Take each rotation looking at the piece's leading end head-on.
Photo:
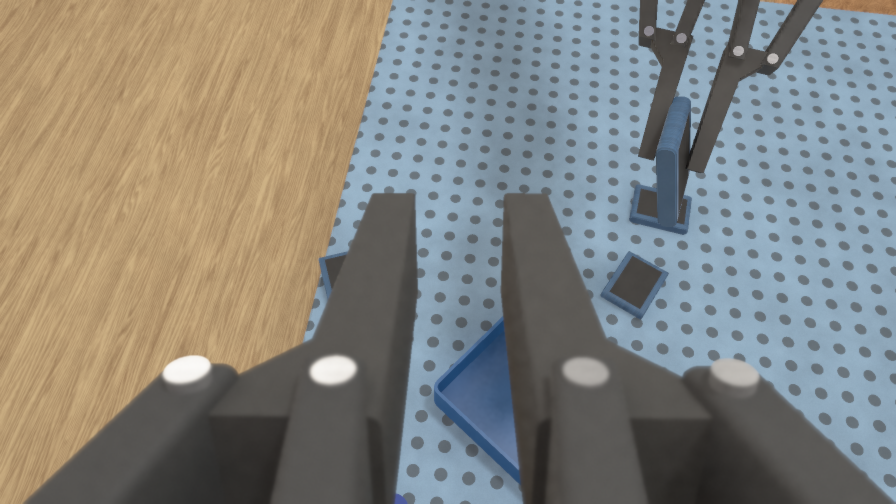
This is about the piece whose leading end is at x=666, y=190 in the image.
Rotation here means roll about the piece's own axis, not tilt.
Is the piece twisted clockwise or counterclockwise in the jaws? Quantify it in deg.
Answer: Counterclockwise, 15 degrees
